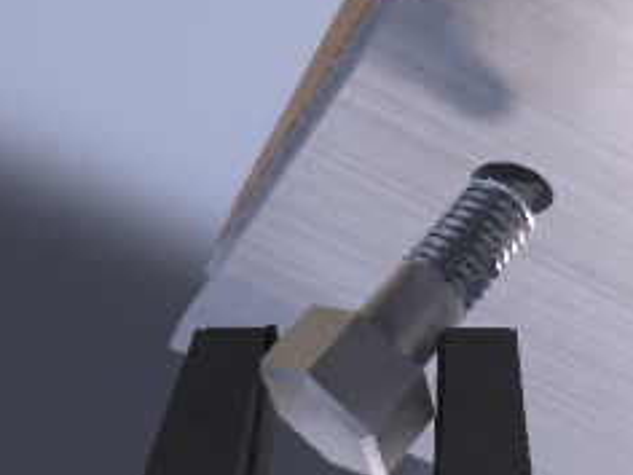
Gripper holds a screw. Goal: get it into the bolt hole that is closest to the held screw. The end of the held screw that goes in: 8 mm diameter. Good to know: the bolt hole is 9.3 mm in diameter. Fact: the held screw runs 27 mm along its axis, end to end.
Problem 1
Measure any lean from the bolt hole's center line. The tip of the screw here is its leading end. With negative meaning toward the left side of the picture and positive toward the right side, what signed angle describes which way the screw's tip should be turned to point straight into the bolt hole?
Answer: -21°
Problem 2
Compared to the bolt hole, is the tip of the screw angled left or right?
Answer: Right.
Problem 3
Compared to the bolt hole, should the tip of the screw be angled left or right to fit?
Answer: Left.
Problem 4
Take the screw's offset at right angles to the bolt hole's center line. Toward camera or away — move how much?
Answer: 9.5 mm away from the camera.
